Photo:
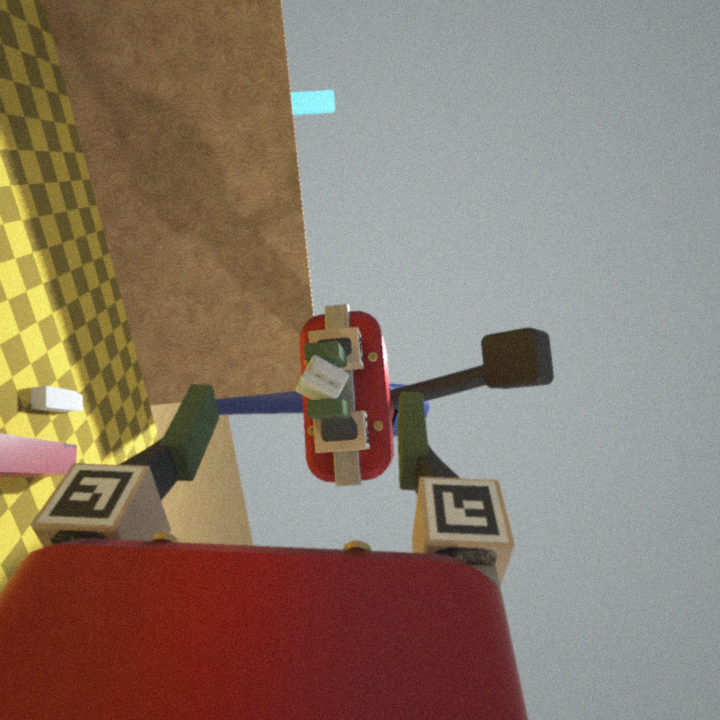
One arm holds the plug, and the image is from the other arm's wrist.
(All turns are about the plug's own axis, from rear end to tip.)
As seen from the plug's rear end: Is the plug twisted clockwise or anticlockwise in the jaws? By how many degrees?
anticlockwise, 32 degrees

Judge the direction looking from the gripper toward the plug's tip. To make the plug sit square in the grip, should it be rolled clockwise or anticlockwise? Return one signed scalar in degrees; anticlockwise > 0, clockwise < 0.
-32

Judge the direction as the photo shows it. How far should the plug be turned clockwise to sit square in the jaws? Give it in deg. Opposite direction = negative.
-32

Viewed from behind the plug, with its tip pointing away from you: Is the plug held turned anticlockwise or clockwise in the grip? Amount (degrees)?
anticlockwise, 32 degrees
